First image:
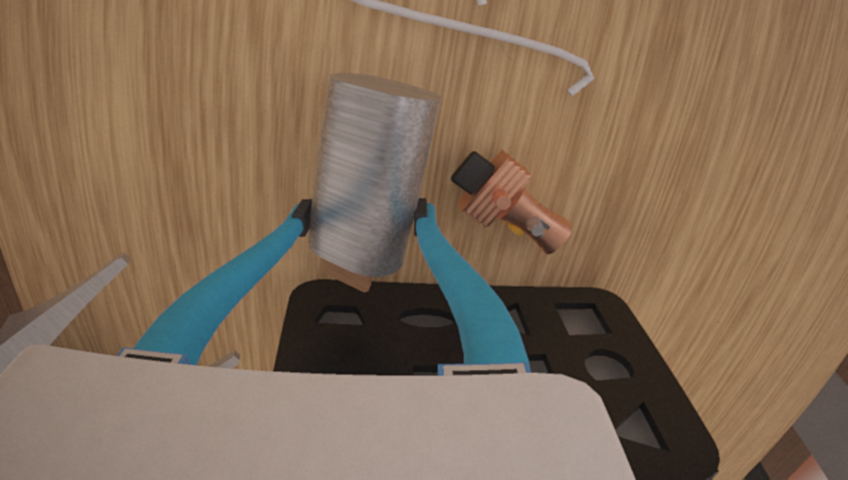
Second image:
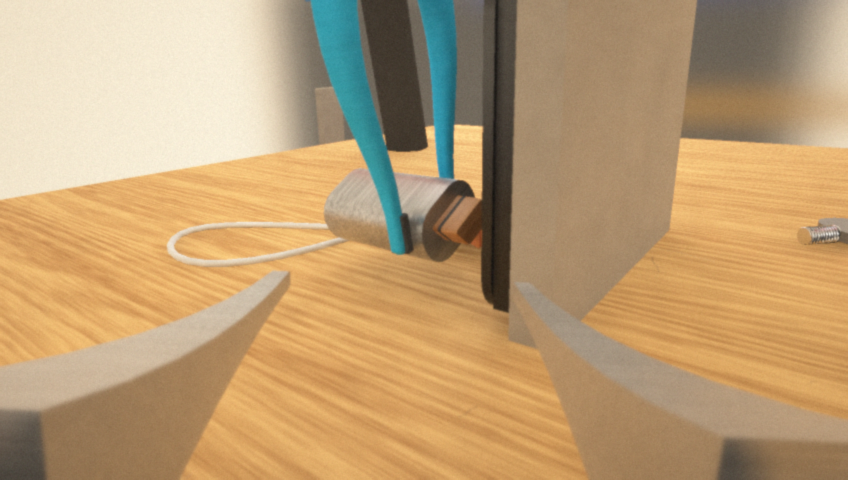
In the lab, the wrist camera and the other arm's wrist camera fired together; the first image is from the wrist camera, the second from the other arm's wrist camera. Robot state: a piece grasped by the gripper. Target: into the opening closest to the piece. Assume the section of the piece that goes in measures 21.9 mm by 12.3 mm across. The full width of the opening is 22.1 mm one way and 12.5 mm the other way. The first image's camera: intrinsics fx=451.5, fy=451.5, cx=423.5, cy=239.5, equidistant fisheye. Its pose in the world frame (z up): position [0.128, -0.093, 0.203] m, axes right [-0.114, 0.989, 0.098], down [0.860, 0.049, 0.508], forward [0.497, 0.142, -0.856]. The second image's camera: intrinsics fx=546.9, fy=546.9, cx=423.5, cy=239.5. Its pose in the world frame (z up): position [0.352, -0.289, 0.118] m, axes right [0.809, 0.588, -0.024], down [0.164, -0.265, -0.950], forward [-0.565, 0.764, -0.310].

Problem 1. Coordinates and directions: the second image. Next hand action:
Tilt the piece's back end 6° nearer to the camera, pivoting on its leading end. Roll it 31° anticlockwise, as seen from its back end. Shift the piece 1.6 mm toward the bottom of the picture and 4.0 mm nearer to the camera. Then push it straight in.
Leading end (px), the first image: (351, 276)
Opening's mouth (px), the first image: (340, 314)
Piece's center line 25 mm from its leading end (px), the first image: (360, 222)
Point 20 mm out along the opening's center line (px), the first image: (341, 277)
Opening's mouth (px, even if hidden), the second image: (511, 235)
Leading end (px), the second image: (473, 224)
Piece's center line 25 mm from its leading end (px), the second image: (429, 217)
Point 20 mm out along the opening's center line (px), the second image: (469, 228)
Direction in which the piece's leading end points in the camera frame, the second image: [0.74, 0.16, -0.65]
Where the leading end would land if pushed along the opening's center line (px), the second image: (516, 232)
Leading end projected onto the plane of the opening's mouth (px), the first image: (350, 315)
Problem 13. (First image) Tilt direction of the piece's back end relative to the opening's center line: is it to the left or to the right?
Right
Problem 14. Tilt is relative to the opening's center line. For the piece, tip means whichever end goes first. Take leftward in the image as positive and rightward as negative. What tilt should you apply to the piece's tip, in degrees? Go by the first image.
-6°
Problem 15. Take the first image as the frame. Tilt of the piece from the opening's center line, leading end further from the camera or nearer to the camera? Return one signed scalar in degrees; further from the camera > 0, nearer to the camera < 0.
-1
